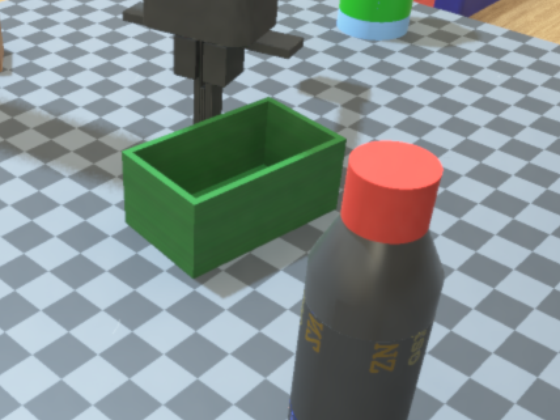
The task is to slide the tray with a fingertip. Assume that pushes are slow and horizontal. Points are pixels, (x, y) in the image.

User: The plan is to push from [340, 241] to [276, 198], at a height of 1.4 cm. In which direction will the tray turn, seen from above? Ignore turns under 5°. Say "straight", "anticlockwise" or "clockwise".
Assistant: anticlockwise
